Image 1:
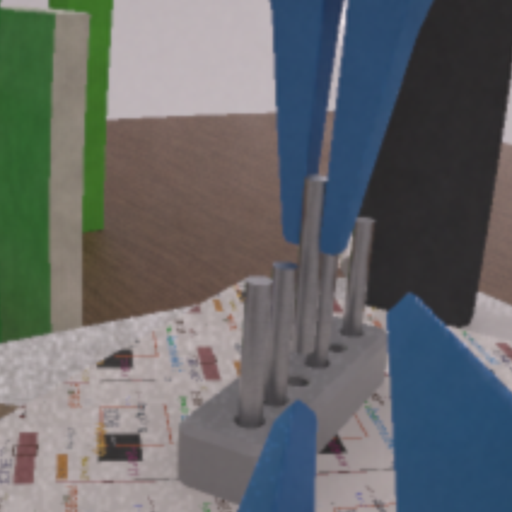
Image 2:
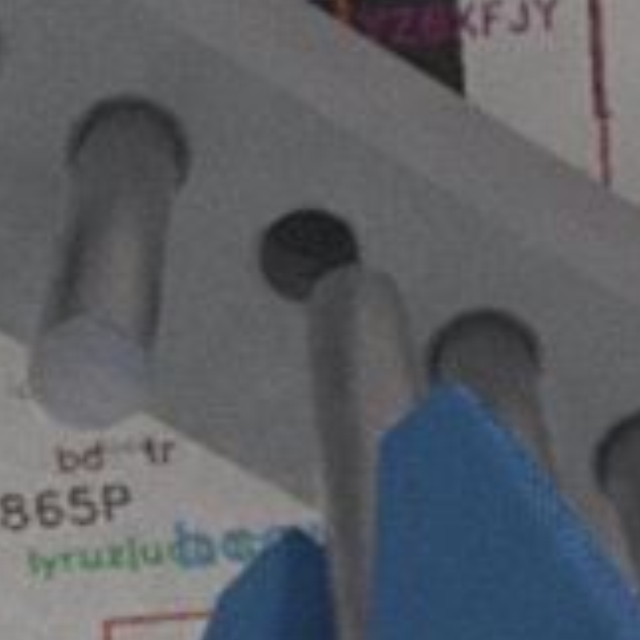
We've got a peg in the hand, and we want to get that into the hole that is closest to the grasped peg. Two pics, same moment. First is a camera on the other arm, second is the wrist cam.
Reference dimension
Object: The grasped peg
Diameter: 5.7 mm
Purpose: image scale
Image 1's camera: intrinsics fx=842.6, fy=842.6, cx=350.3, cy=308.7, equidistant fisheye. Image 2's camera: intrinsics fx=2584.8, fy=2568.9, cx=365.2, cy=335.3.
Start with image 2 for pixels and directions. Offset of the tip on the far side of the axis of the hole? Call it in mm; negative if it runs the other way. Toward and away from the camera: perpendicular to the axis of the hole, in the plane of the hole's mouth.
0

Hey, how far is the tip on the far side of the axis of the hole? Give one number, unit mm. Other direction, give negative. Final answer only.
0

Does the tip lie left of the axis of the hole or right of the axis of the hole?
Right

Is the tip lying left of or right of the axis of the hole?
Right
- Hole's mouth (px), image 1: (296, 380)
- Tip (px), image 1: (302, 348)
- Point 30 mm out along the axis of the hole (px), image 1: (307, 265)
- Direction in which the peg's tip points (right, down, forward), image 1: [-0.10, 0.92, 0.38]
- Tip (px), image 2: (356, 312)
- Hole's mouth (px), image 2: (309, 260)
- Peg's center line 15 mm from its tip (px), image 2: (369, 425)
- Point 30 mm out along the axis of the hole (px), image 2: (315, 474)
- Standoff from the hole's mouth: 10 mm
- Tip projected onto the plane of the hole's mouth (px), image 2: (351, 253)
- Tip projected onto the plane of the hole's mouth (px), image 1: (299, 384)
